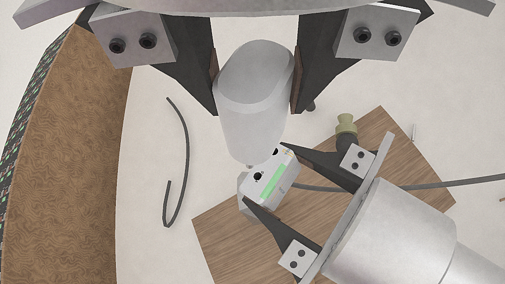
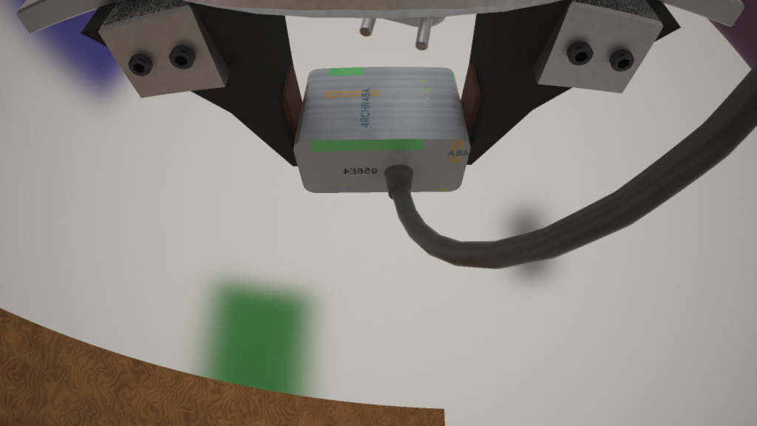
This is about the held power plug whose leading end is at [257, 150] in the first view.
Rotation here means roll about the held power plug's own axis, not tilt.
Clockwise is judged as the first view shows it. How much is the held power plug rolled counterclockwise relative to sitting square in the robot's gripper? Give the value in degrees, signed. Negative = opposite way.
-26
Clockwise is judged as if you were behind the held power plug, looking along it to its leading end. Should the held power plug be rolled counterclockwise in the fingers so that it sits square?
yes
